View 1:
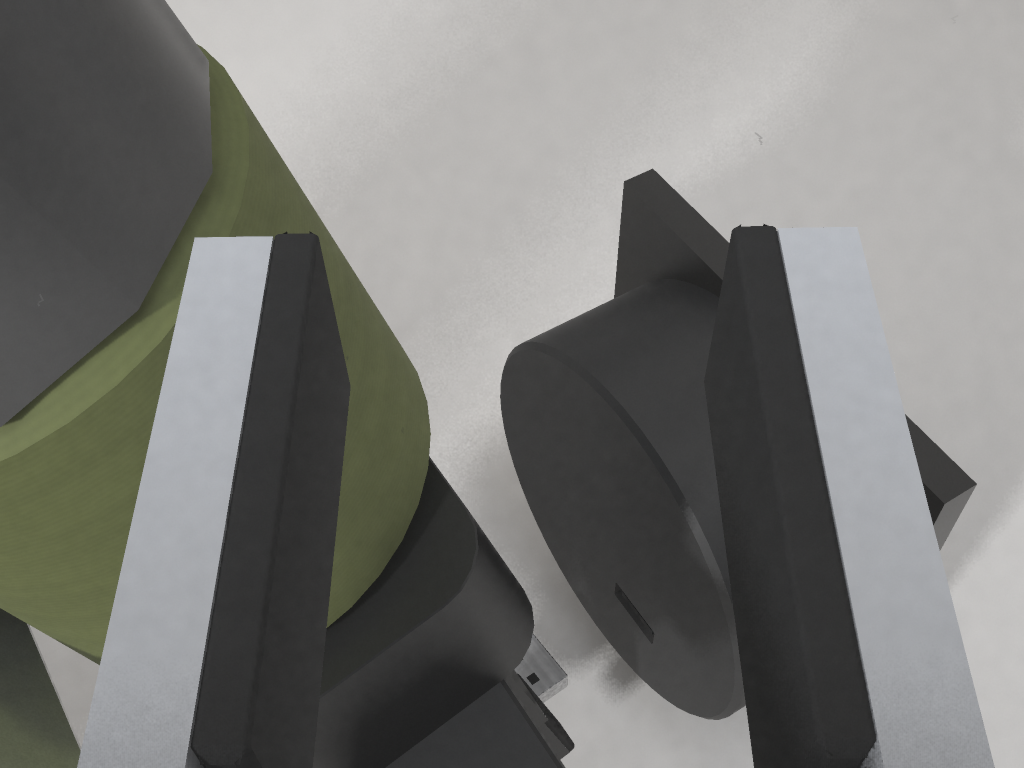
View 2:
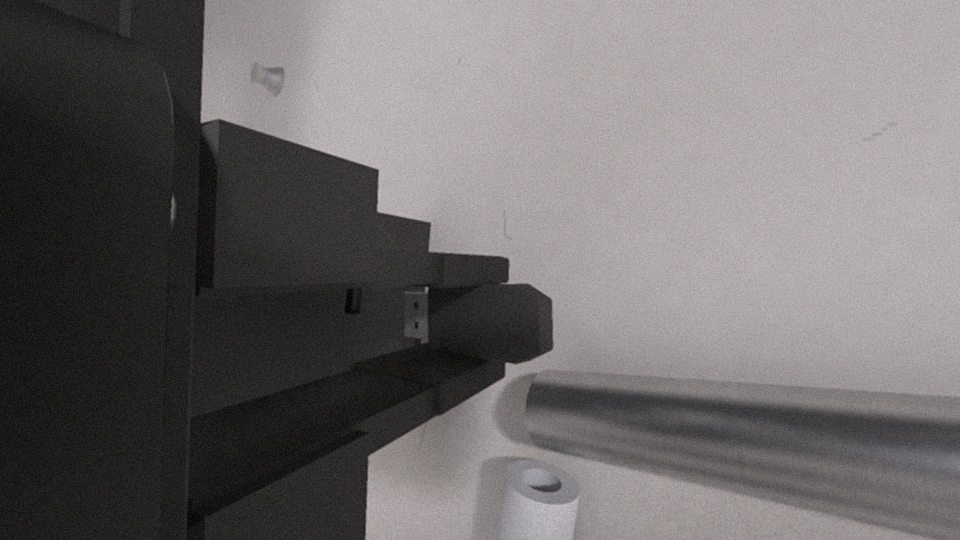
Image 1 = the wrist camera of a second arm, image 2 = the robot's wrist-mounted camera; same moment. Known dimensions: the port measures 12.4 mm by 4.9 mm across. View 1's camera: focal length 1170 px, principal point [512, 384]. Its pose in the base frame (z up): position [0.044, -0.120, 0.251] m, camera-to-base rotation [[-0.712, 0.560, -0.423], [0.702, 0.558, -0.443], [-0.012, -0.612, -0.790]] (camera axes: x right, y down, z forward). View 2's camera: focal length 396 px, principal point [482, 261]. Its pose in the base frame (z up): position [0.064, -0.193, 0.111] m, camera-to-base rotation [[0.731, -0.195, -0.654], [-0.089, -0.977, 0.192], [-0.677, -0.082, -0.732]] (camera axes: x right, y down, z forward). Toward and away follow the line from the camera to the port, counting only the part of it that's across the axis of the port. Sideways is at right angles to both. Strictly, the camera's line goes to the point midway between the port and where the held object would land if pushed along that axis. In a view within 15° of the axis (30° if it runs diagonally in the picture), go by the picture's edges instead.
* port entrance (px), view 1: [634, 613]
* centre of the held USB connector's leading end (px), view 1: [549, 657]
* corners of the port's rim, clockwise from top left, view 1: [615, 581], [654, 633], [652, 644], [614, 594]
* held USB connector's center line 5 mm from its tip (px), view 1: [528, 672]
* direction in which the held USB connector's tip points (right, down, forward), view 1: [0.81, -0.45, 0.37]
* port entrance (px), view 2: [354, 293]
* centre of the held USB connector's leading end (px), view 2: [410, 313]
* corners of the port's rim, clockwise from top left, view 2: [348, 271], [363, 272], [359, 314], [344, 314]
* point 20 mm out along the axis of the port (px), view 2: [393, 300]
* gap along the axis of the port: 16.1 mm
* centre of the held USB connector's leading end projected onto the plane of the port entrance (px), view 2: [378, 307]
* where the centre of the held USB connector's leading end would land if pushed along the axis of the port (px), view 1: [618, 617]
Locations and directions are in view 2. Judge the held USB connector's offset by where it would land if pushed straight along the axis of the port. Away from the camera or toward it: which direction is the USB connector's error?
Away from the camera.
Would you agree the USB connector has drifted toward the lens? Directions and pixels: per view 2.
No
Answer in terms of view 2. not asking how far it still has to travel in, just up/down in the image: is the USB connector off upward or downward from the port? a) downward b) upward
a
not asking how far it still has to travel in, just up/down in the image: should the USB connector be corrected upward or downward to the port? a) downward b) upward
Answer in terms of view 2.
b
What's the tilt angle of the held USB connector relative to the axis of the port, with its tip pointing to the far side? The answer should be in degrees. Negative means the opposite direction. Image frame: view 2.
2
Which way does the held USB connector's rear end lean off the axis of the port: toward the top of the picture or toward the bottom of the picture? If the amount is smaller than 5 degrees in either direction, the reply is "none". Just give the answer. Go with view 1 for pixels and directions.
none
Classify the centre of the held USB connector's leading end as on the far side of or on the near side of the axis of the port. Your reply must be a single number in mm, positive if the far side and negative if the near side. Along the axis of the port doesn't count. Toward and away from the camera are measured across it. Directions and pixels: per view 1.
9.6
